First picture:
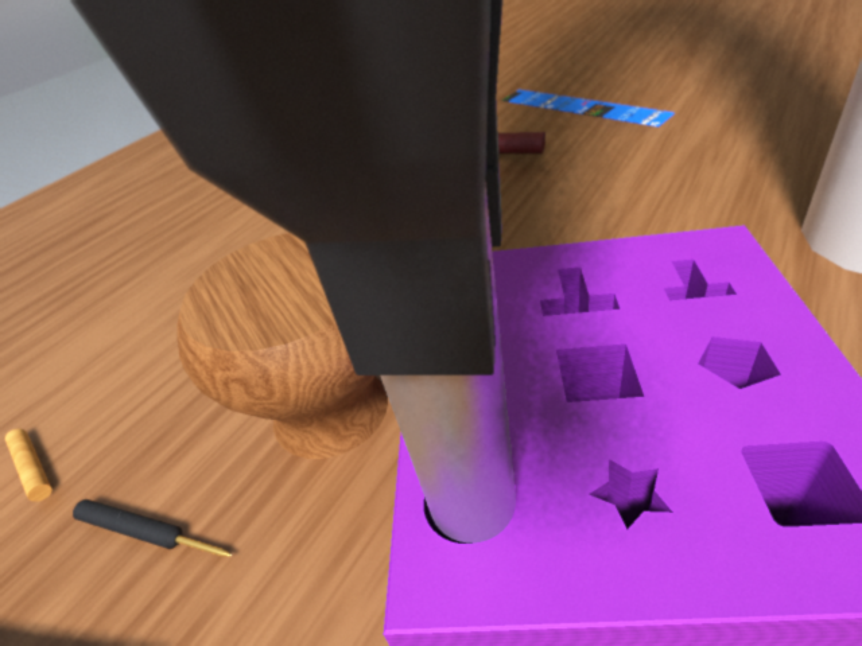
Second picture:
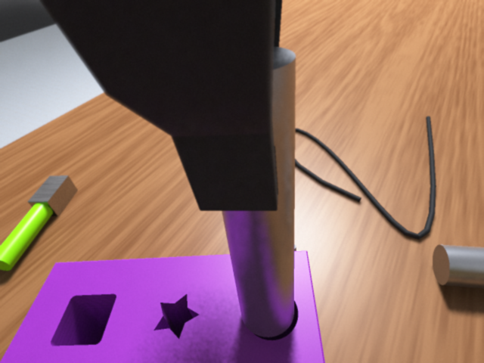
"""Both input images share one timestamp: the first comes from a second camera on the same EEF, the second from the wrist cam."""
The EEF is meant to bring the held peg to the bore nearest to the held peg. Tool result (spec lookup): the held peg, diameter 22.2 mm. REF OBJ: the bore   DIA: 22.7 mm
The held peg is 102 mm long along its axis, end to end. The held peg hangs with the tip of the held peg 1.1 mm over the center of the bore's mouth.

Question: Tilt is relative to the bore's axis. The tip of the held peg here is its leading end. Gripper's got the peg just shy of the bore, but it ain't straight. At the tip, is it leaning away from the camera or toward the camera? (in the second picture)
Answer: Toward
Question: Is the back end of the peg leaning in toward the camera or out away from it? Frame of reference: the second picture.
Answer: away
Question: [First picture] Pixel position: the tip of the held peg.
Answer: (472, 499)
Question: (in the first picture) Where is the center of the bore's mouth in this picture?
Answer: (466, 501)
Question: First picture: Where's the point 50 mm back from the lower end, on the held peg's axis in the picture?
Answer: (445, 380)
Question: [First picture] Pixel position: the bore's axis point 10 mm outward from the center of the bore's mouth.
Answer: (462, 479)
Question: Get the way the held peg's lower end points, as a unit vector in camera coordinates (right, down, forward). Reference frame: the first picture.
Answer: [0.14, 0.68, 0.72]
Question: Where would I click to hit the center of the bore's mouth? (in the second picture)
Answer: (271, 312)
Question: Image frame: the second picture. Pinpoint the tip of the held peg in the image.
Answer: (267, 310)
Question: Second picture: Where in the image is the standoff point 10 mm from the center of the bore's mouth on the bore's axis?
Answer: (269, 300)
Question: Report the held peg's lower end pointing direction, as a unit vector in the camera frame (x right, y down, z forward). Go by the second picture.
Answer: [0.09, 0.79, 0.60]
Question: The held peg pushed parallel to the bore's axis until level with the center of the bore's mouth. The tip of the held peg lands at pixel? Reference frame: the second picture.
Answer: (267, 311)
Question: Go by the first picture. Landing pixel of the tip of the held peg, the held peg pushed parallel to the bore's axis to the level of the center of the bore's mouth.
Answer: (472, 501)
